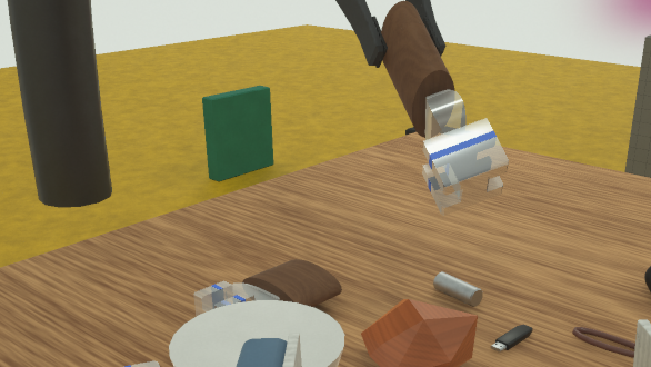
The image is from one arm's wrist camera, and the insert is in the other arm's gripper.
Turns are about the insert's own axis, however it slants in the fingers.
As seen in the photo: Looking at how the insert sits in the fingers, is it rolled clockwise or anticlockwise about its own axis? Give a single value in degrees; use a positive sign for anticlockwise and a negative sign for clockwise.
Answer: 22
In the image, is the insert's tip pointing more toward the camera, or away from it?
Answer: toward
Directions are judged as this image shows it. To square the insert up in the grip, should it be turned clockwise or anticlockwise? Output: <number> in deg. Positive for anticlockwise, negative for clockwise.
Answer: -22
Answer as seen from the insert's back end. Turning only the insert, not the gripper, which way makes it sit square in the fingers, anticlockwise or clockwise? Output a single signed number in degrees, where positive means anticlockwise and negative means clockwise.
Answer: 22
